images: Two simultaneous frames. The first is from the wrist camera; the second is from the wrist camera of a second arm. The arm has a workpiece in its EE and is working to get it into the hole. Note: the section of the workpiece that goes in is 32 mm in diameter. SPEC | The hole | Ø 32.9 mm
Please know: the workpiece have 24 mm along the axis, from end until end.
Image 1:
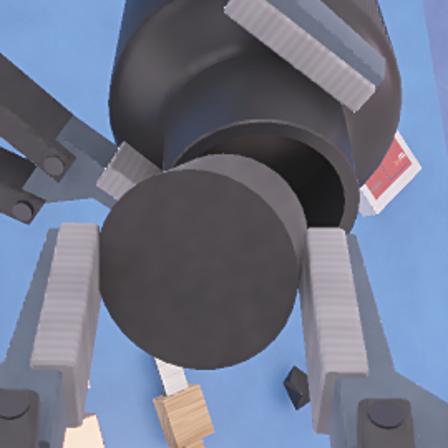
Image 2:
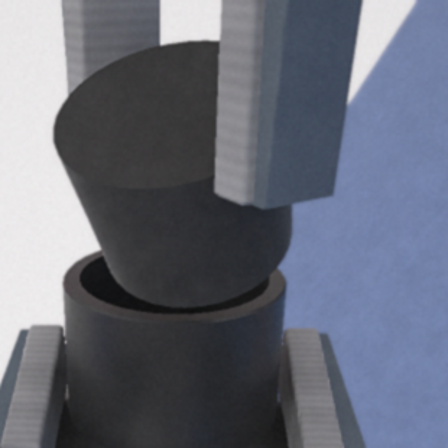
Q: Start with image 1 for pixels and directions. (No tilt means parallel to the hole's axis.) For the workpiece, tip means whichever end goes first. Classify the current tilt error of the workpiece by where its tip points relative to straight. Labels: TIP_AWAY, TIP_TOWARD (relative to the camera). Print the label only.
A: TIP_AWAY

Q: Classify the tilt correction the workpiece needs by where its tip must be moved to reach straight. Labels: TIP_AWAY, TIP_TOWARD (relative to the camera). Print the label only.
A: TIP_TOWARD

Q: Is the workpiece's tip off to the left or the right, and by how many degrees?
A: The right, 12°

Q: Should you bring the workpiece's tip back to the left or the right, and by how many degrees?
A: The left, 12°

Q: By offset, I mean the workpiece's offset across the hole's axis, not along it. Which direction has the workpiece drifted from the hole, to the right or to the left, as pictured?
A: It has drifted to the left.
